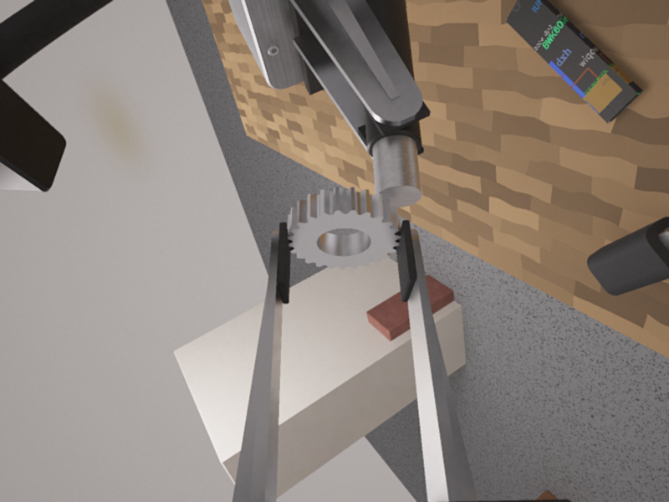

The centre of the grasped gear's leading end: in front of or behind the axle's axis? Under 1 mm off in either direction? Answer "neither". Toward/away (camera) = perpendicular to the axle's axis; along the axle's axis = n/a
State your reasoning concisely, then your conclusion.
Leading end at (343, 221), axle at (398, 197)
Gap along the axis ≈ 4.6 mm
Pushed straight on, it lands at (342, 208)
Its miss has a component of 7.0 px away from the viewer
Scale that way ≈ 1.52 px/mm
Offset = 7.0 / 1.52 = 4.6 mm
So: behind
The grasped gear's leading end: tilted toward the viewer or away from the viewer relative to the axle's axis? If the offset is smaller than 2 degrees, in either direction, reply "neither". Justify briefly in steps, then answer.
If it were straight, the grasped gear would be seen about 64° from end-on
It's seen about 56° from end-on
Its rear end leans 64 - 56 = 8° toward the viewer, so its leading end points away from the viewer
So: away
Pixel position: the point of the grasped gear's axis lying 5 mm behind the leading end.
(343, 234)
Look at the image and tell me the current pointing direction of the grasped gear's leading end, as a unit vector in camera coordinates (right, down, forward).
[-0.01, -0.87, 0.50]
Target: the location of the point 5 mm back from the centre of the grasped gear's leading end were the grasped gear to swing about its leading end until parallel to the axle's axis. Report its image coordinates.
(343, 235)
